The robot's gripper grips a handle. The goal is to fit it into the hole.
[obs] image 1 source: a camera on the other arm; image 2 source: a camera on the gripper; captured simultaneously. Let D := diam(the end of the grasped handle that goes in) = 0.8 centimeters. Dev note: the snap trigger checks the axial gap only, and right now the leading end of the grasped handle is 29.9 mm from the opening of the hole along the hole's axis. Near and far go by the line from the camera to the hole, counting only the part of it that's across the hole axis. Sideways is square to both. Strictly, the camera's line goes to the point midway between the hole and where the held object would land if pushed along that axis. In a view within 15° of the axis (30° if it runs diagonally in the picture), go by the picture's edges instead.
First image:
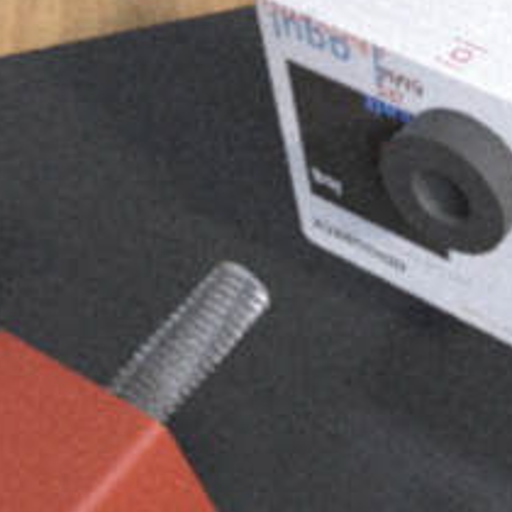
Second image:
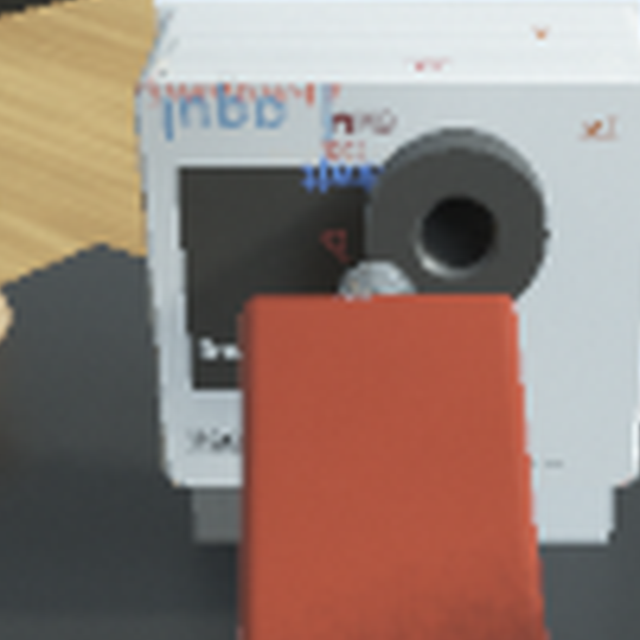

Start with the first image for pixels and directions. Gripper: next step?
Tilt the handle's rear end 3° left, pivoting on its tip. Move the handle 11 mm right. Then guide it straight in.
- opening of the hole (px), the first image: (441, 197)
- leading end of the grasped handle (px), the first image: (244, 284)
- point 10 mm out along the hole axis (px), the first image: (399, 242)
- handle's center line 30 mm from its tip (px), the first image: (68, 478)
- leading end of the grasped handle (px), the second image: (375, 297)
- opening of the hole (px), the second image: (456, 237)
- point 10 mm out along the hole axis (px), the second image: (458, 272)
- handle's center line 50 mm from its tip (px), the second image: (387, 596)
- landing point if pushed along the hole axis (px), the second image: (379, 187)
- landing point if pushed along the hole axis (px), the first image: (387, 142)

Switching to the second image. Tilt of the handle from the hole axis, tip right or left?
left

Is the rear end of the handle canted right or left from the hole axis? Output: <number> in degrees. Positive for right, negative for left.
2
